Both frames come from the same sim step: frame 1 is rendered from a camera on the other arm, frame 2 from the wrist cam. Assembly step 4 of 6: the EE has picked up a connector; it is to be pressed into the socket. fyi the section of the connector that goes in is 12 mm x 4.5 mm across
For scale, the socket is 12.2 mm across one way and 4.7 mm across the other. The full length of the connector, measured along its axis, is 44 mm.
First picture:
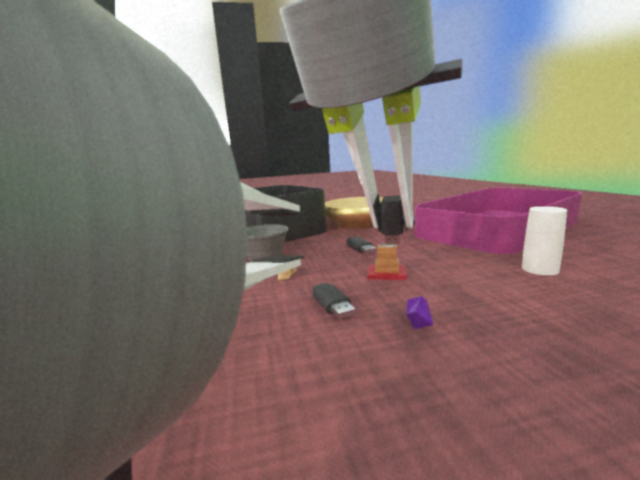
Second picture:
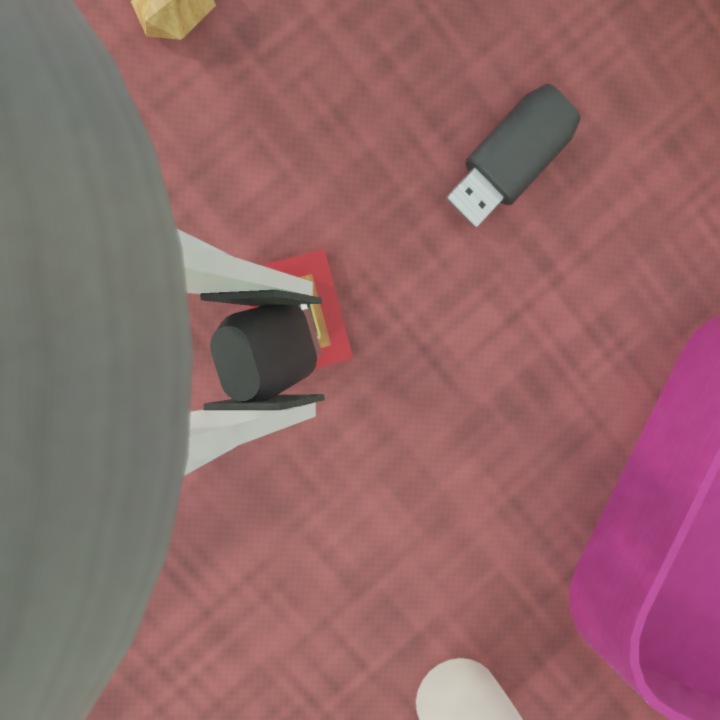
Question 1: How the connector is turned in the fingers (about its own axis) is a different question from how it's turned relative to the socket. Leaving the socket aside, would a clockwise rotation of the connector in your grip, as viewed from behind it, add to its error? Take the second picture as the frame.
No

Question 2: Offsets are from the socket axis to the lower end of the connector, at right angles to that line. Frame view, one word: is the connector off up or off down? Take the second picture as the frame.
down

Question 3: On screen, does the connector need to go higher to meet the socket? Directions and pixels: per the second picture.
Yes

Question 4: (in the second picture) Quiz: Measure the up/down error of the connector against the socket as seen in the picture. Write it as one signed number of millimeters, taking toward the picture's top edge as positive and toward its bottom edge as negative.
-4.3 mm

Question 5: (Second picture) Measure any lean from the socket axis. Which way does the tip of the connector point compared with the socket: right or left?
Right

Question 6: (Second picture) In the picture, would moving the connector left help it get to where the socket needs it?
Yes

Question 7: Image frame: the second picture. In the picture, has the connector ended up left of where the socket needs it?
No

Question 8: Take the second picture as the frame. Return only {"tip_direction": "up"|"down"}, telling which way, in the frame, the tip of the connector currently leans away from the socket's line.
{"tip_direction": "up"}

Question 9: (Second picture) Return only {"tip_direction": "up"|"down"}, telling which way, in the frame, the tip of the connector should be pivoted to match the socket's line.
{"tip_direction": "down"}
